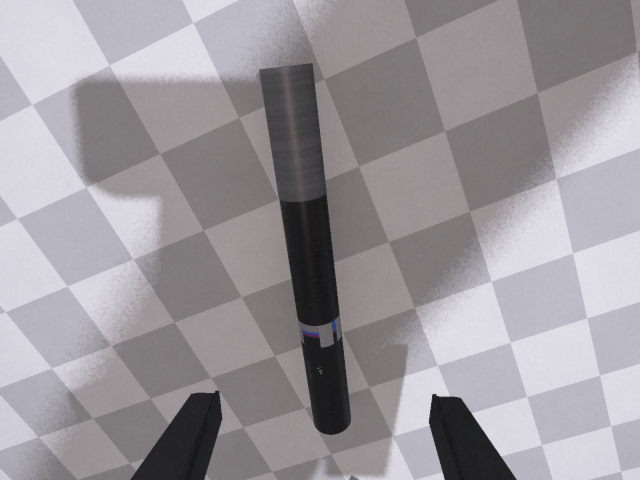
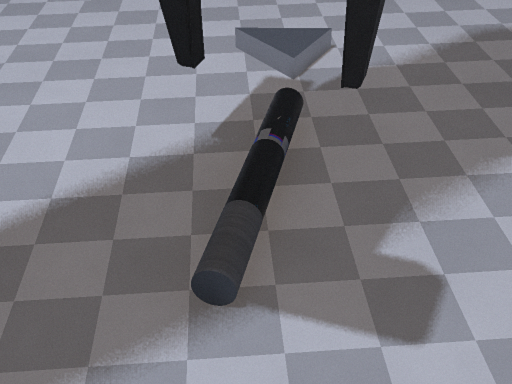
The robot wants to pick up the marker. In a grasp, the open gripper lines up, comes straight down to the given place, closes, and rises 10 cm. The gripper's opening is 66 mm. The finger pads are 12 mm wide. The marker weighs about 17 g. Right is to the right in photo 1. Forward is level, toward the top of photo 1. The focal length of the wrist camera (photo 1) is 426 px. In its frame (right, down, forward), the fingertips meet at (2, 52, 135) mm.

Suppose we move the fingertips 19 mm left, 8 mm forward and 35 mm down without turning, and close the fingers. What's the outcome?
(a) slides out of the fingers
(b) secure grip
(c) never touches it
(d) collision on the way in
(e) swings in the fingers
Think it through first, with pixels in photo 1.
Open fingertips: (191, 319) and (362, 322)
Their height above the table: 7 mm
Way in: clear.
The fingers overlap it by 9 mm from their tips.
Width at the pads: 16 mm
Once gripped, the pads press on it head-on.
Weight: about 17 g
Center of mass: (312, 272), 22 mm horizontally from the middle of where it's gripped
The pads can hold that.
Answer: b
